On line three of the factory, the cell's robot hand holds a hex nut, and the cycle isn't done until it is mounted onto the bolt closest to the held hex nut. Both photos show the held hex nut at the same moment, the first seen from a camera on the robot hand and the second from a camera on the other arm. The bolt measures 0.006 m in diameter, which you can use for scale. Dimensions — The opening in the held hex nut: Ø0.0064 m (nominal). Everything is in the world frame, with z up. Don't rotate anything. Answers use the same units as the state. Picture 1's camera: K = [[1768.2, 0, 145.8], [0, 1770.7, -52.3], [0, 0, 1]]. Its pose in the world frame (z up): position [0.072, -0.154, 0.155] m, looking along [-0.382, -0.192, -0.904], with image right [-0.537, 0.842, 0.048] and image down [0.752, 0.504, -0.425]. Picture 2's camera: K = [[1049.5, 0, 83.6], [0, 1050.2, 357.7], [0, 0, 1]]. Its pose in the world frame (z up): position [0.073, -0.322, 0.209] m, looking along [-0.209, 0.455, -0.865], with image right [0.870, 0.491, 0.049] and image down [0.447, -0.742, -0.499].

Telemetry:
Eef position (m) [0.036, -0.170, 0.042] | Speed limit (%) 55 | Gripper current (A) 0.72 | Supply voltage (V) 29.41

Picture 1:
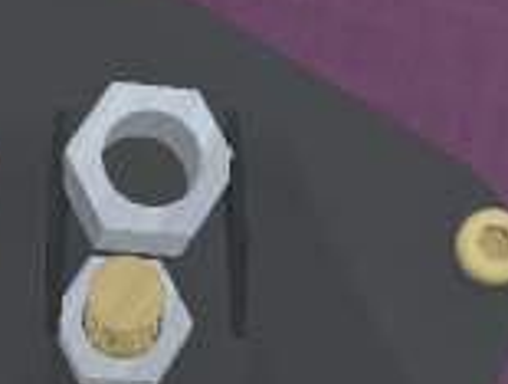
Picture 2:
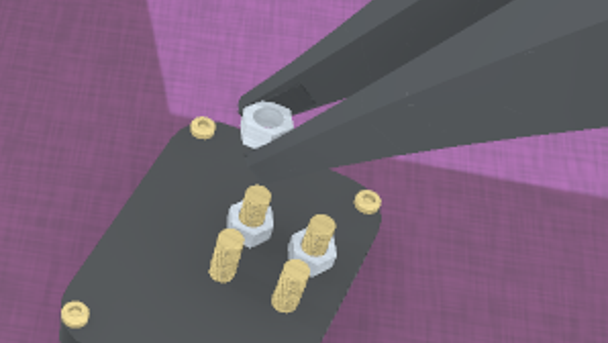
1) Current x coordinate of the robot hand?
0.036 m
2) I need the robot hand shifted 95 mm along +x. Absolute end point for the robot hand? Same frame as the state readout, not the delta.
[0.131, -0.170, 0.042]
